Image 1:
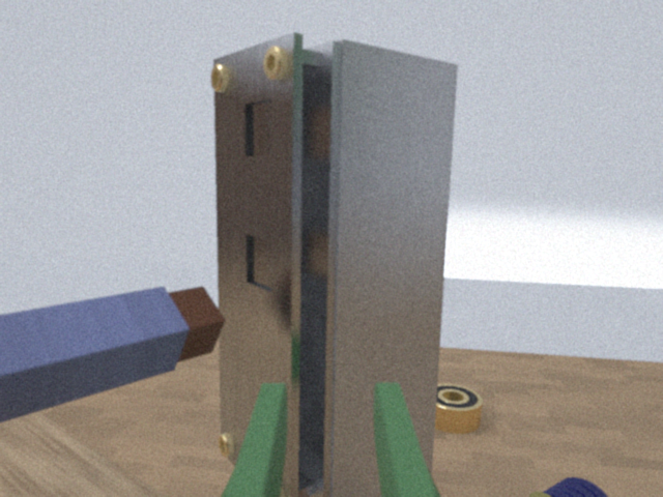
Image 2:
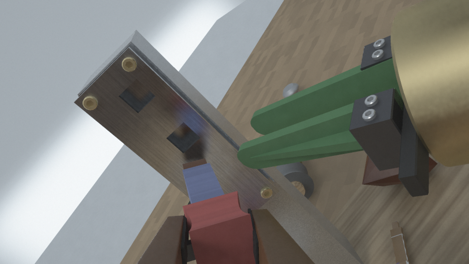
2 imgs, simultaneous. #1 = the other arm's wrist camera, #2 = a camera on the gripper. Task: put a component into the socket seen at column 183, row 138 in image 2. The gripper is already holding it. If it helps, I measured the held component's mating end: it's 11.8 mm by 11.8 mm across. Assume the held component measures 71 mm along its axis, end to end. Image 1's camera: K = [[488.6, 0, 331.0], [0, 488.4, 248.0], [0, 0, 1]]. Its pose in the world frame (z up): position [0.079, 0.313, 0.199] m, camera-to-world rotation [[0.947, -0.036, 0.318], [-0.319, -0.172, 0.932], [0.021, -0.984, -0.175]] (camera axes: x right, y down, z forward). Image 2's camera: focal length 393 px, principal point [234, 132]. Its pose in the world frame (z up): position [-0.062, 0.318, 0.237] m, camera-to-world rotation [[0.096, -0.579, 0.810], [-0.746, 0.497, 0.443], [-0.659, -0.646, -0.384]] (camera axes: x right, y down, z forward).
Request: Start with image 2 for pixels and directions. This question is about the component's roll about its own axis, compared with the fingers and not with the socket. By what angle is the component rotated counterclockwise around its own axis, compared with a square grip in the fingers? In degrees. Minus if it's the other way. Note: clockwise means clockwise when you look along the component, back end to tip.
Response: 7
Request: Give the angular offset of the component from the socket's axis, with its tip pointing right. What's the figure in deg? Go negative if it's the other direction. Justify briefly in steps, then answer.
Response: Tip at [195, 170]
50 mm back along its center line: [214, 221]
If it were straight, that would be at [204, 229]
The difference has a component of 10.8 px right
At about 2.52 px/mm, that's 10.8 / 2.52 = 4.3 mm
Its back end leans asin(4.3 / 50) = 5° that way, so its tip points left
Answer: -5
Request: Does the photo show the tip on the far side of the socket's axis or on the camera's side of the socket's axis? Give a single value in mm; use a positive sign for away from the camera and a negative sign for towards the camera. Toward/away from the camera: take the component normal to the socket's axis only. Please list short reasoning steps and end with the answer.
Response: Image 2: tip at [195, 170], socket at [183, 138]
Image 1: tip at [208, 319], socket at [258, 262]
Let g be the gap along the axis, d the offset away from image 2's camera, and s the offset to the right in image 2
s ≈ 4.2 mm
In image 2 it looks 17.5 mm out along the axis: 0.39 g + 0.92 d - 0.02 s = 17.5
In image 1 it looks 13.8 mm out along the axis: 0.87 g + 0.38 d - 0.31 s = 13.8
Solving: g = 11.1 mm, d = 14.4 mm
Answer: 14.4
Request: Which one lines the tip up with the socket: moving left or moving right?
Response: left
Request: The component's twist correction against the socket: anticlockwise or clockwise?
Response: The twist correction is anticlockwise.
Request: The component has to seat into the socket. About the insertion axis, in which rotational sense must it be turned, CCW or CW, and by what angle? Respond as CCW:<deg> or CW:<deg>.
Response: CCW:33
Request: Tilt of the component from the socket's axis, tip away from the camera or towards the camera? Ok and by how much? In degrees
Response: 3° away
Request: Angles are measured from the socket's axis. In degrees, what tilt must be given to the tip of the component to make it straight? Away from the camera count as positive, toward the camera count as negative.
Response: -3°
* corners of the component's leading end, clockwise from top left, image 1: [204, 287], [225, 320], [213, 350], [193, 318]
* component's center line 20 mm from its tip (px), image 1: [127, 338]
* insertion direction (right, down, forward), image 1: [0.78, -0.09, 0.61]
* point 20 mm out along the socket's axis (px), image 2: [185, 154]
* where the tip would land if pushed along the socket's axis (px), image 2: [194, 161]
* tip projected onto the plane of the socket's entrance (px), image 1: [248, 311]
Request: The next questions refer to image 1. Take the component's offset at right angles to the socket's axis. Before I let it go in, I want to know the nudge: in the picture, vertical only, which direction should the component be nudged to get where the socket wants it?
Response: Up
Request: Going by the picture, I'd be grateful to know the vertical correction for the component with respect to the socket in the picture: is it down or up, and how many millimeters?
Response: Up, 11.8 mm
